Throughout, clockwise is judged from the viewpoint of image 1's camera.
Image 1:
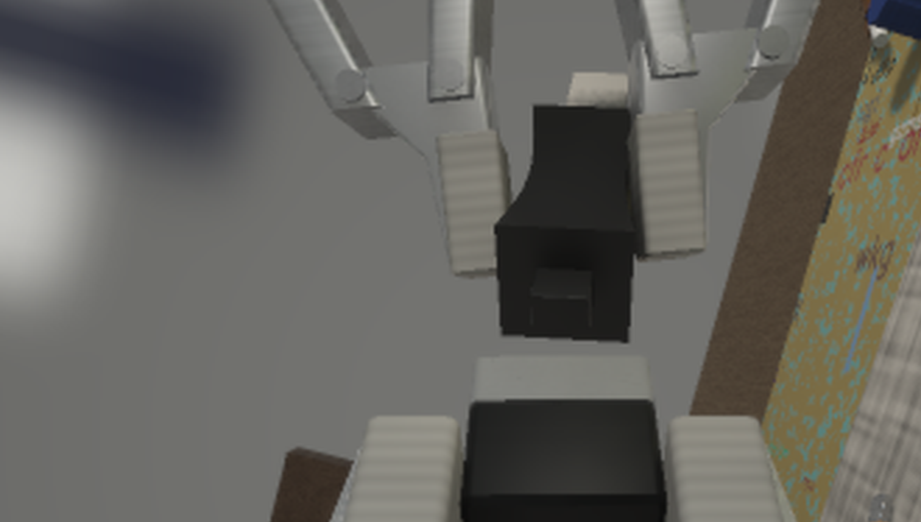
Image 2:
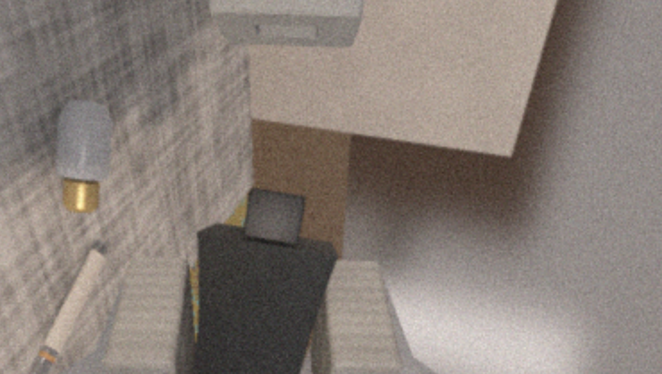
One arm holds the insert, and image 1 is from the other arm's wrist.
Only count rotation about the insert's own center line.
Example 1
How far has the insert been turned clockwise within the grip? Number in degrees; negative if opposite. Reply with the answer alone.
+4.8
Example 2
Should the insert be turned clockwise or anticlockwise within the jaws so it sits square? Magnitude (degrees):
4.8 degrees anticlockwise
